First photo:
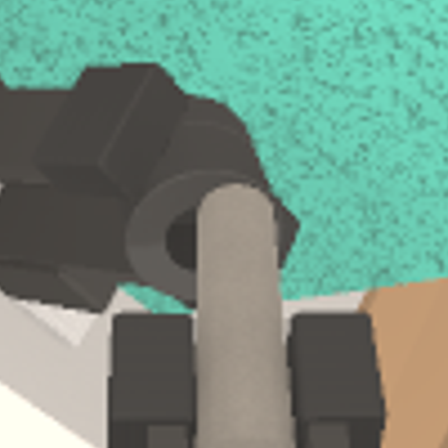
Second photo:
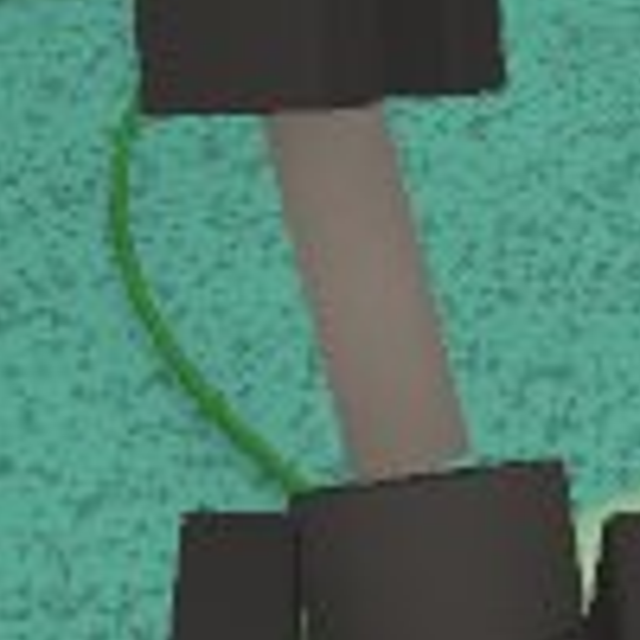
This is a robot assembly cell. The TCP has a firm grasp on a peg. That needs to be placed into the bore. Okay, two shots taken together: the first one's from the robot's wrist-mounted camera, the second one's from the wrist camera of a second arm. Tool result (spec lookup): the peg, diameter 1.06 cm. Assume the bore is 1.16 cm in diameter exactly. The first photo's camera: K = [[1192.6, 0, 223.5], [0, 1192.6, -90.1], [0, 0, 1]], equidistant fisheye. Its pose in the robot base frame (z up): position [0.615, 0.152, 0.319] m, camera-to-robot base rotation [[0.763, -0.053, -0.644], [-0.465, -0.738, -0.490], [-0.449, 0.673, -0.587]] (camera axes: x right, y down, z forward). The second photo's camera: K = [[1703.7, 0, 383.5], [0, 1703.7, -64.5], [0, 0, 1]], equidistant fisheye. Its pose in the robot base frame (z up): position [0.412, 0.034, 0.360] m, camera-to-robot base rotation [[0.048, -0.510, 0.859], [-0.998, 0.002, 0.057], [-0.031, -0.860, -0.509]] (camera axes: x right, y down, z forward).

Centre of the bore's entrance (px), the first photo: (205, 238)
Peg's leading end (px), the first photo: (235, 216)
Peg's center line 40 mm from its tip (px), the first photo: (243, 401)
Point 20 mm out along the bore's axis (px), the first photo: (230, 324)
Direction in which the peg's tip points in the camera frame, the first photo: [-0.01, -0.29, 0.96]
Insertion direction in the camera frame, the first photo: [-0.17, -0.32, 0.93]
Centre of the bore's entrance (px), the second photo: (426, 476)
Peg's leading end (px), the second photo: (411, 464)
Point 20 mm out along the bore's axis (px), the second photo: (394, 236)
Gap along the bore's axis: 1.0 mm
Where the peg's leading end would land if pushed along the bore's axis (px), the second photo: (412, 476)
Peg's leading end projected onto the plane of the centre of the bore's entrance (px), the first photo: (234, 213)
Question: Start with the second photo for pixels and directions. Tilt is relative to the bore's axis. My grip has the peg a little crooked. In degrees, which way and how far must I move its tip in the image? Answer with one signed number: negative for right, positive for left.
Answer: 6°
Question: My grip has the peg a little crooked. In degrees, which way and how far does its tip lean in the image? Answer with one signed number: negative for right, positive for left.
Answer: -6°
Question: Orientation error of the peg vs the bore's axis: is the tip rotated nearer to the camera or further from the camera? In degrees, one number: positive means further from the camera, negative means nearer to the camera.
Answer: 7
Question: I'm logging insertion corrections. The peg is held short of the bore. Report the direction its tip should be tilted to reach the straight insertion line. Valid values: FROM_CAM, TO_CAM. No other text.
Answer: TO_CAM
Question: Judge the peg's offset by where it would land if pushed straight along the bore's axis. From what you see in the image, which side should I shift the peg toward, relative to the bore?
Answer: The right
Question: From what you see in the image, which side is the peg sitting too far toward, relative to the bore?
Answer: The left
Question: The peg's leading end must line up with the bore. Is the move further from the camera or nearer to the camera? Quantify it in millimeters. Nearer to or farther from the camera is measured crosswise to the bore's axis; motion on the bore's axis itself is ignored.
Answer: Nearer, 5.7 mm
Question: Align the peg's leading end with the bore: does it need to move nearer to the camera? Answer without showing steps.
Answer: Yes
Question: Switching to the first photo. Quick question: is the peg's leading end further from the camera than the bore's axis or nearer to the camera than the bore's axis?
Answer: Nearer
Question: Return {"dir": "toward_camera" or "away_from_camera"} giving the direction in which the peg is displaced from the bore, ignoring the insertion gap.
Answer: {"dir": "toward_camera"}
